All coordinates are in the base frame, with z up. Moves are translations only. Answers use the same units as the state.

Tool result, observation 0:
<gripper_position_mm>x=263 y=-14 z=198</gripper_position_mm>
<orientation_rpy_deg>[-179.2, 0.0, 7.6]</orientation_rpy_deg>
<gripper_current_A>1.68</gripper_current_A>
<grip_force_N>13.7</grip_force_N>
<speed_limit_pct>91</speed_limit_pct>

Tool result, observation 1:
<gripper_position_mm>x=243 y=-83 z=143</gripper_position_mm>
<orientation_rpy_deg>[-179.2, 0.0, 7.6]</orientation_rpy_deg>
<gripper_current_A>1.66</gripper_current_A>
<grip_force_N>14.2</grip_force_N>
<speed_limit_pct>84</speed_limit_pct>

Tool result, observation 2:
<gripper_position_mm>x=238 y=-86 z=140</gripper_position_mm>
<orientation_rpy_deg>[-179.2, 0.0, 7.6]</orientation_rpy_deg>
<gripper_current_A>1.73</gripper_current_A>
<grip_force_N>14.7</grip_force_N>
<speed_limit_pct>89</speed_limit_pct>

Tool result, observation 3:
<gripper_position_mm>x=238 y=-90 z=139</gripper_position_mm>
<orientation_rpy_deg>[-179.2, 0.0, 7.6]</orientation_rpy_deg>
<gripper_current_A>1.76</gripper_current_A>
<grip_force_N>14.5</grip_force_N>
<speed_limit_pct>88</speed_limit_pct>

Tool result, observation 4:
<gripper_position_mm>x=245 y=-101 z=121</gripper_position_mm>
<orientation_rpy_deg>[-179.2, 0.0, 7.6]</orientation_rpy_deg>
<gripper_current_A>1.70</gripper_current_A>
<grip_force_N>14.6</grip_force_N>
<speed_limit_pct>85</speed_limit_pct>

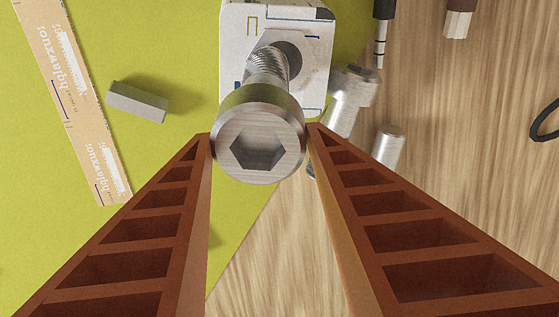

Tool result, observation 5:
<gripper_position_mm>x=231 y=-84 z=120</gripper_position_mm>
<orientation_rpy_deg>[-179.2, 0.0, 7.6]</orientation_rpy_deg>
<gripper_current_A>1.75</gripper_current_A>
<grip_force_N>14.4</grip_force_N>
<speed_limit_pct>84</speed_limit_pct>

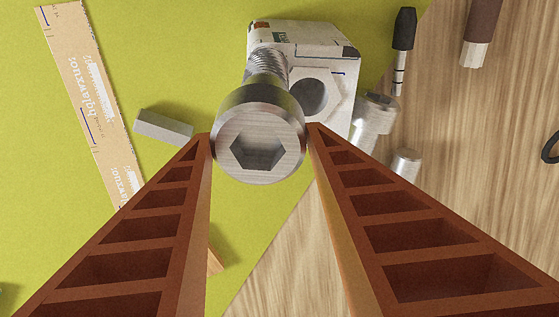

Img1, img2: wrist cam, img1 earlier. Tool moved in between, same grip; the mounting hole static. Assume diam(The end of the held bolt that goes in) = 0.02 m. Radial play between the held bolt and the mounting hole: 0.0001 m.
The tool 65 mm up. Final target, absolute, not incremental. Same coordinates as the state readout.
x=231 y=-84 z=185

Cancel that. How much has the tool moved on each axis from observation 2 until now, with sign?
x=-7 y=2 z=-20

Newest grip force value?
14.4 N
